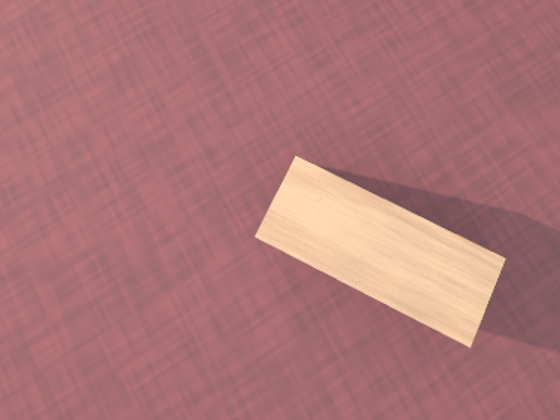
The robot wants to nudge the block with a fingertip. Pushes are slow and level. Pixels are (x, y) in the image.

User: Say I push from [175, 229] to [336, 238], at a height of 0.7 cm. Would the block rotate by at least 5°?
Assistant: No
